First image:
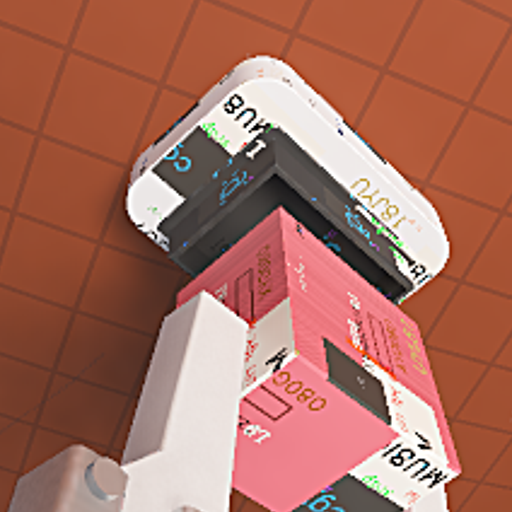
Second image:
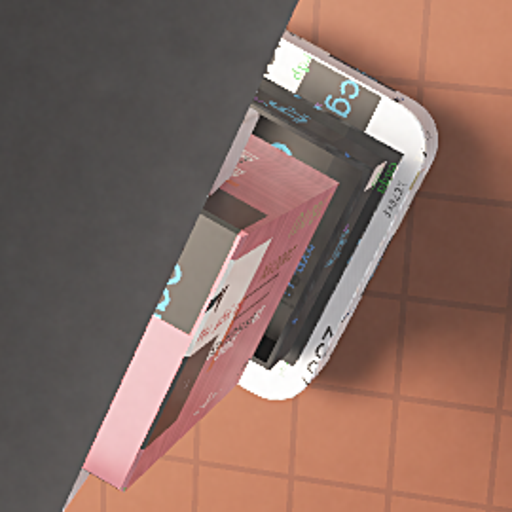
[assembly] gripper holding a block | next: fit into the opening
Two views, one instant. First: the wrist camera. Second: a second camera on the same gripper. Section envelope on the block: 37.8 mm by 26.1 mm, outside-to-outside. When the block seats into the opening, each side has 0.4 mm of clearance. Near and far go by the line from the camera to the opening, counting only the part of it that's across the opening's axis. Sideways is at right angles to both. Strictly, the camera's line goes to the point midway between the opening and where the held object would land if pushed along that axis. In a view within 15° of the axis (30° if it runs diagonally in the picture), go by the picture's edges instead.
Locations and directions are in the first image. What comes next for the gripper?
It's lined up and straight, so guide it straight in.
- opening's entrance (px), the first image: (294, 275)
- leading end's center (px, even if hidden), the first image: (299, 308)
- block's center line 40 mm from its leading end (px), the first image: (320, 463)
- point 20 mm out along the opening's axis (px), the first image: (302, 338)
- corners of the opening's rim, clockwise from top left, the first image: (176, 258), (275, 172), (407, 289), (311, 364)
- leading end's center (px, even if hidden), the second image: (216, 245)
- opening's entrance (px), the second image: (244, 231)
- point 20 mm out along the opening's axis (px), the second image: (196, 258)
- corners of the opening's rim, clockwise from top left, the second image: (221, 92), (363, 171), (266, 363), (133, 288)
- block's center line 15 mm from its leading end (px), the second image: (176, 267)
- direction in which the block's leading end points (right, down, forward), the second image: [0.15, -0.21, 0.97]
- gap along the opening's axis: 11.4 mm
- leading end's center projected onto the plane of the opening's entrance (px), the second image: (242, 231)
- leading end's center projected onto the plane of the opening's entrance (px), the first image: (295, 274)
